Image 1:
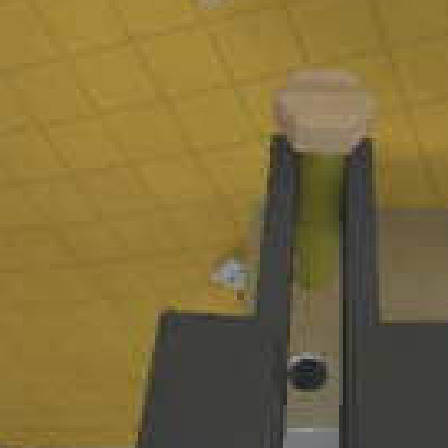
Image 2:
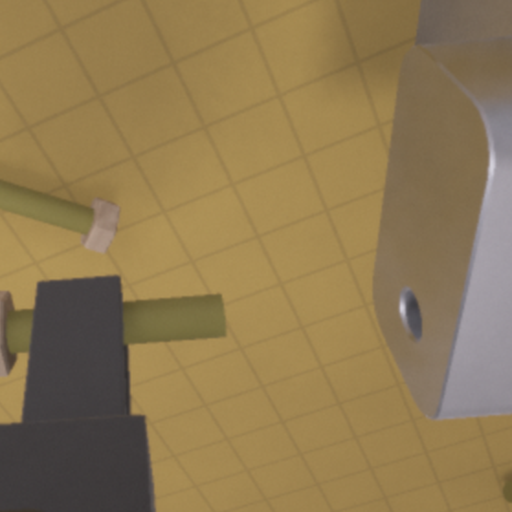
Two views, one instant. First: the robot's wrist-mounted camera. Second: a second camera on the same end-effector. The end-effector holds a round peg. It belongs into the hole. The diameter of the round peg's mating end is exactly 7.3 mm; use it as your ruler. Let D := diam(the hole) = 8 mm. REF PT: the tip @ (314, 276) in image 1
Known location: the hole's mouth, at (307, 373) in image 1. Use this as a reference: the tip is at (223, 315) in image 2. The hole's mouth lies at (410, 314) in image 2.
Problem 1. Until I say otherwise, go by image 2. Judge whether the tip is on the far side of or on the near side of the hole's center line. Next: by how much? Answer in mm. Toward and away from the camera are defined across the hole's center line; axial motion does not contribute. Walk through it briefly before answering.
Image 2: tip at (223, 315), hole at (410, 314)
Image 1: tip at (314, 276), hole at (307, 373)
Let g be the gap along the axis, d the offset away from image 2's camera, and s the offset downward in image 2
s ≈ -2.5 mm
In image 2 it looks 29.1 mm out along the axis: 0.94 g + 0.33 d = 29.1
In image 1 it looks -0.1 mm across the axis (right is positive): -0.75 d - 0.67 s = -0.1
Solving: g = 30.1 mm, d = 2.4 mm
Answer: far side, 2.4 mm

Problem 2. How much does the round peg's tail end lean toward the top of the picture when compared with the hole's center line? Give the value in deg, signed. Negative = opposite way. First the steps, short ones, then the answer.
Tip at (223, 315)
30 mm back along its center line: (48, 328)
If it were straight, that would be at (47, 330)
The difference has a component of 1.6 px toward the top of the picture
At about 6.0 px/mm, that's 1.6 / 6.0 = 0.3 mm
Its tail end leans asin(0.3 / 30) = 1° that way, so its tip points toward the bottom of the picture
Answer: 1

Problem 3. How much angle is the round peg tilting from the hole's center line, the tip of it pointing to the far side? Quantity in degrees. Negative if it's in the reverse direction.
-1

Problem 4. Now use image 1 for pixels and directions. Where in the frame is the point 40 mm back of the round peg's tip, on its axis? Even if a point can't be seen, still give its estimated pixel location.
(324, 107)

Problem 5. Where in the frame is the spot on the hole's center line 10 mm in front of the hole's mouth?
(309, 348)

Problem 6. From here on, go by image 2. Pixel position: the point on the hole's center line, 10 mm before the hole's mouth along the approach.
(349, 319)

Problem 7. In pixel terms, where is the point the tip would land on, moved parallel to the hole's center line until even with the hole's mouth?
(402, 299)

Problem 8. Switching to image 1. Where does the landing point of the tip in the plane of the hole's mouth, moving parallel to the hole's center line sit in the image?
(308, 359)

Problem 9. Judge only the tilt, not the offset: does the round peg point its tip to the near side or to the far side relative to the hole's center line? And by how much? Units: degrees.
near side, 1°
